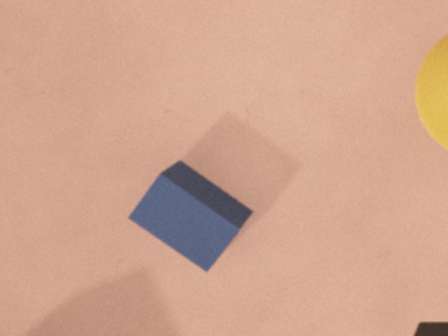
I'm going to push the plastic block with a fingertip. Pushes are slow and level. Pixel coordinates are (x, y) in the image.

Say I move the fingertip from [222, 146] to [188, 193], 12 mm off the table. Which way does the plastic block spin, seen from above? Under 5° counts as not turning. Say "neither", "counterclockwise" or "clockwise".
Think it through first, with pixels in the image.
In the image, it goes mostly down.
The center of mass is at [193, 214].
The push's line passes left of the center of mass.
Pushing down, left of the center of mass, turns it counterclockwise.
Answer: counterclockwise
